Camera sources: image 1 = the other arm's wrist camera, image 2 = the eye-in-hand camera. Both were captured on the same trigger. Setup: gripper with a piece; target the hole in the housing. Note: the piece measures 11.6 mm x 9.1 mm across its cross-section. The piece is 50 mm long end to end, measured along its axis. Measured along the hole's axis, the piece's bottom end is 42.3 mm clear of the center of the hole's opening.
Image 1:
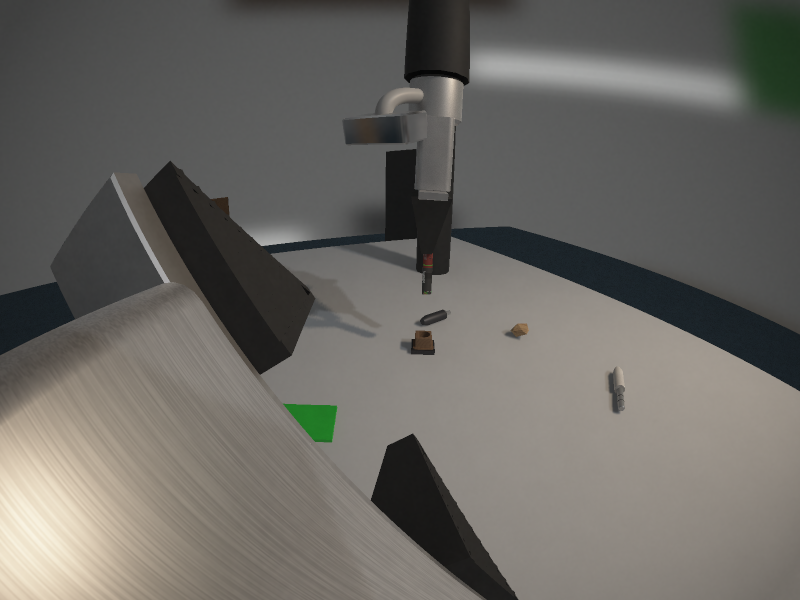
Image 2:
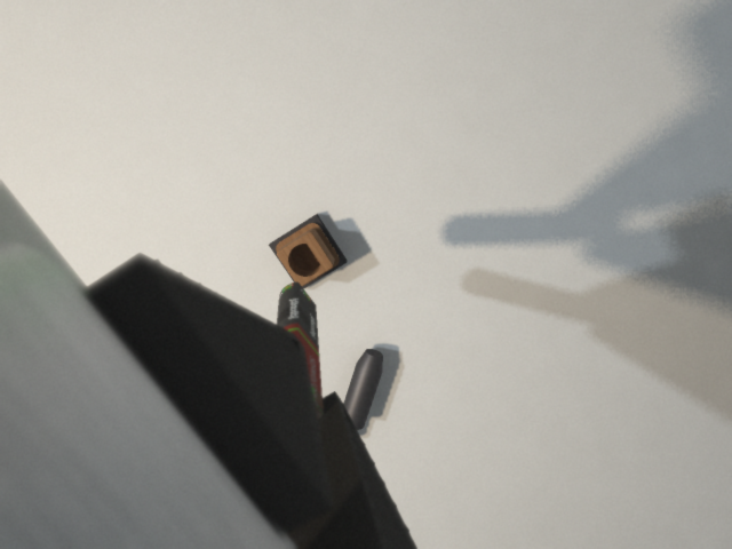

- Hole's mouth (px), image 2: (305, 260)
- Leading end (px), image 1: (425, 293)
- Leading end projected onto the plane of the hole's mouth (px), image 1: (423, 332)

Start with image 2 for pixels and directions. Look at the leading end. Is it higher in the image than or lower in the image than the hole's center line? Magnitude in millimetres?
3 mm lower

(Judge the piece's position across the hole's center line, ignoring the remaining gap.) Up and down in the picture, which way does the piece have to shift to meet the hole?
Up
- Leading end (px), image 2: (298, 299)
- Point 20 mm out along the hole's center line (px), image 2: (299, 272)
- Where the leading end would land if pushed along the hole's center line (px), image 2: (310, 267)

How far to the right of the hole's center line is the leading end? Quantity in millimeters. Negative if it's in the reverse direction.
+2

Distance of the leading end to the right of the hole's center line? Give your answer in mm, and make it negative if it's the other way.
+2

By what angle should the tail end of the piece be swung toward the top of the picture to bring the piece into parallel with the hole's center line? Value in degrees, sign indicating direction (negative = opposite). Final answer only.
+9

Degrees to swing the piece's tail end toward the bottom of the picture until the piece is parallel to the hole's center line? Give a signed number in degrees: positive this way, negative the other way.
-9

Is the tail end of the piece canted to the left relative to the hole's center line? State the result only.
No

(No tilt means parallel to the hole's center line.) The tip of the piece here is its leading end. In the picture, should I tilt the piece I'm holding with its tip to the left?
No

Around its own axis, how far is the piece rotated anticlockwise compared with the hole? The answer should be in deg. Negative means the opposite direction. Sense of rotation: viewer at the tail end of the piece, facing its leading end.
0
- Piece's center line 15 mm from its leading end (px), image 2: (298, 323)
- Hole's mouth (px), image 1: (423, 334)
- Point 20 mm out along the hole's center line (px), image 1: (424, 316)
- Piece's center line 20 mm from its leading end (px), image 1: (426, 272)
